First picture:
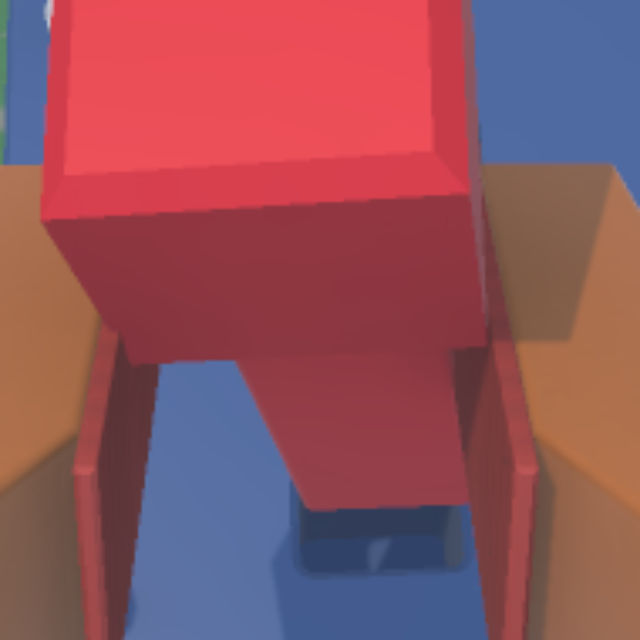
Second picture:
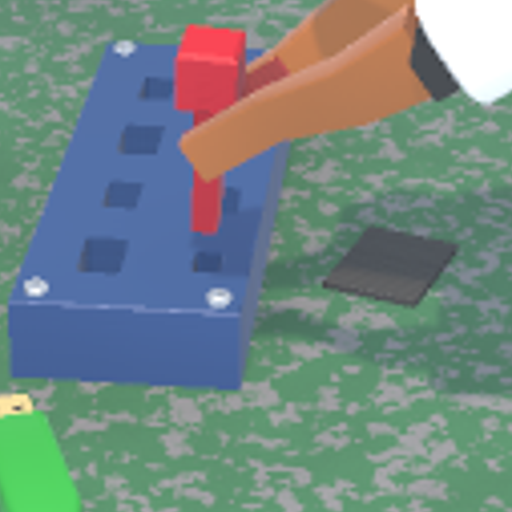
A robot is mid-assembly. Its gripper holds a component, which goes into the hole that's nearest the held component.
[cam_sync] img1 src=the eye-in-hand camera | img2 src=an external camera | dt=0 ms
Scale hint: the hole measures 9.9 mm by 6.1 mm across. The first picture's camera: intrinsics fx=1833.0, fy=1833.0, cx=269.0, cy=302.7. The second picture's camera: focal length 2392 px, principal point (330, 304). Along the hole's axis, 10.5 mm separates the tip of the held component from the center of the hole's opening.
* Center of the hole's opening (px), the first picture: (380, 519)
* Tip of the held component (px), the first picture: (388, 456)
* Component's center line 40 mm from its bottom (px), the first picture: (282, 116)
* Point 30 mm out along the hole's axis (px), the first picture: (404, 310)
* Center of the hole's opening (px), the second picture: (207, 261)
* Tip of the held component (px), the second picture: (207, 220)
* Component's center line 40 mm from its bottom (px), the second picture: (211, 71)
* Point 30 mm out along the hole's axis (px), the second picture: (207, 143)
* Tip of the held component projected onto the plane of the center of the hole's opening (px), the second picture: (207, 261)
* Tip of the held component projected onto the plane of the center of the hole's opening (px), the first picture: (380, 517)
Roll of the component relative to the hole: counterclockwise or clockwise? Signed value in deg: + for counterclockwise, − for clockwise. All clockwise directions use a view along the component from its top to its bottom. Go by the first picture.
-3
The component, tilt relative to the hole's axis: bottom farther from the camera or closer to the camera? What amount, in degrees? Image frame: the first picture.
Farther, 4 degrees
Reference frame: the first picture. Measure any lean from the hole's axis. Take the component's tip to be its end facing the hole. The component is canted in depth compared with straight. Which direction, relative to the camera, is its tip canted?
Away from the camera
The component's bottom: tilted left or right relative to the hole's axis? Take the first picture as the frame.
Right
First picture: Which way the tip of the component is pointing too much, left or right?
It points too much to the right.
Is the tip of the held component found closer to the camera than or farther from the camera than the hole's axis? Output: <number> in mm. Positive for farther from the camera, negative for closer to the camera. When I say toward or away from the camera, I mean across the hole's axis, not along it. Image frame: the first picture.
0.1
